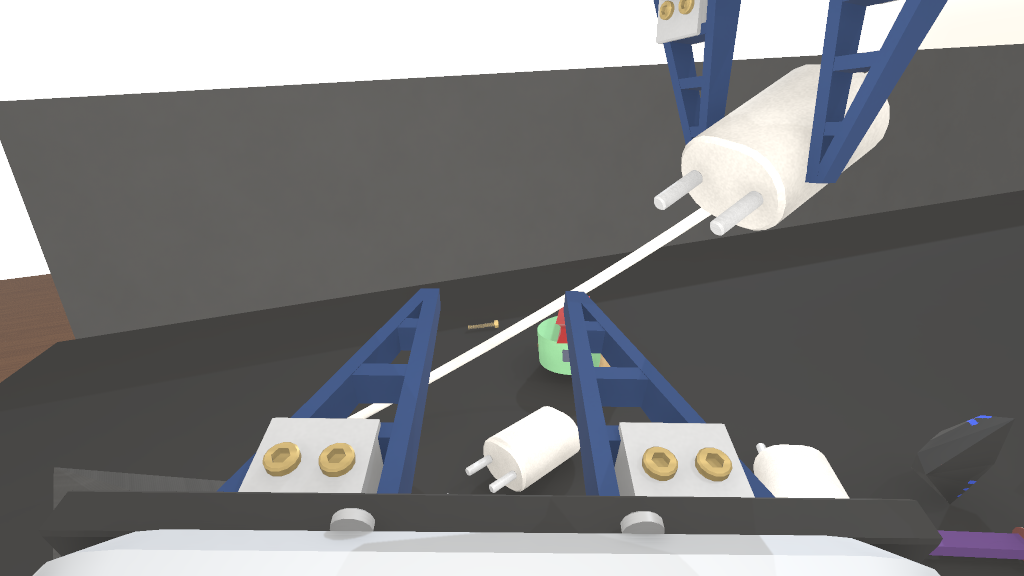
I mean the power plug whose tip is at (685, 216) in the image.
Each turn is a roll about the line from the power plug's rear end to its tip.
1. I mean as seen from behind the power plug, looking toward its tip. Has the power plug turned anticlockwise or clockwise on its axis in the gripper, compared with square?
anticlockwise
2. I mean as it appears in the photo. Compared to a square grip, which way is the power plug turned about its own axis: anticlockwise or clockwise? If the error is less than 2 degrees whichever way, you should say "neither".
clockwise
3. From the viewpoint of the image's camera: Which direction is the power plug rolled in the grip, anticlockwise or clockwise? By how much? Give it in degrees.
clockwise, 15 degrees
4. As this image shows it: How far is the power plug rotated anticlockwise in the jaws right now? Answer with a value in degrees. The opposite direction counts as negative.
-15
